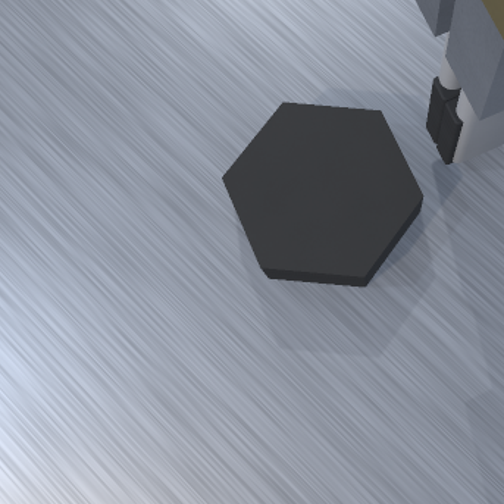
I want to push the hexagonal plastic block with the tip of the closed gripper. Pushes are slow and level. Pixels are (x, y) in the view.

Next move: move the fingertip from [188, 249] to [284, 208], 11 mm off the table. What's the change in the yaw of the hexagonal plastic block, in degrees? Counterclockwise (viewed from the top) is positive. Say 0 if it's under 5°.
0
